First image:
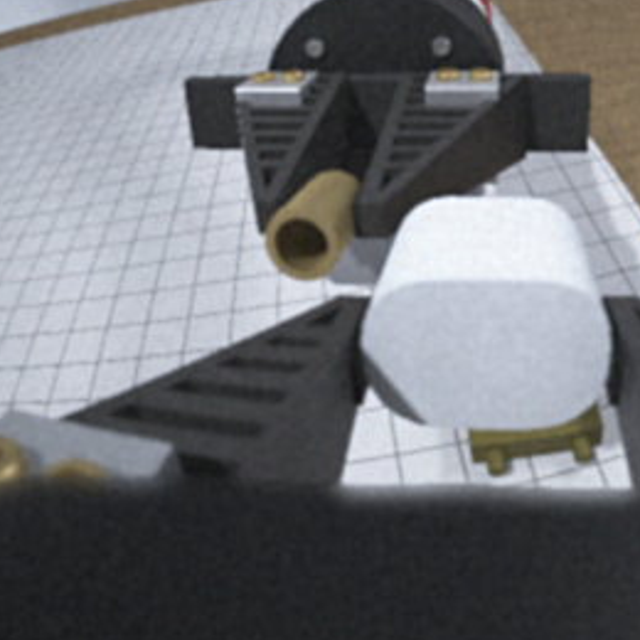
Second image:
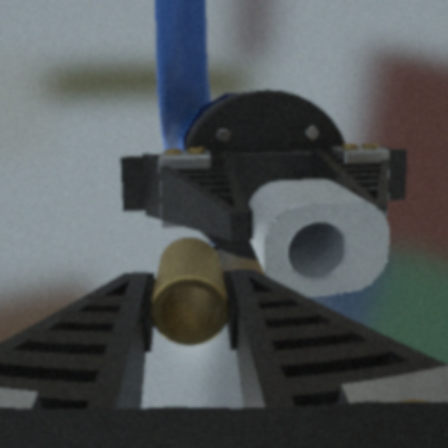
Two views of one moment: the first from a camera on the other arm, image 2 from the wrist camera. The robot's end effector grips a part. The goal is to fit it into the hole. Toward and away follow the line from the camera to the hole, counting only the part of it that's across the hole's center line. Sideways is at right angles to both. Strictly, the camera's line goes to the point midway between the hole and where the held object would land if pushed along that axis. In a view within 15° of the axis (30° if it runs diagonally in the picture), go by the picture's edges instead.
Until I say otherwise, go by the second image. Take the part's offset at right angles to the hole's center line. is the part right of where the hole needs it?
no

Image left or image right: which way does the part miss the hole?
Image left

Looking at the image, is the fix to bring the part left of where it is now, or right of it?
The fix is to bring it right.

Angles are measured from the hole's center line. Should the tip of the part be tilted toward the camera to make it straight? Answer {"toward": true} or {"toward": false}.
{"toward": true}

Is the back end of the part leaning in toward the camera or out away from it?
toward
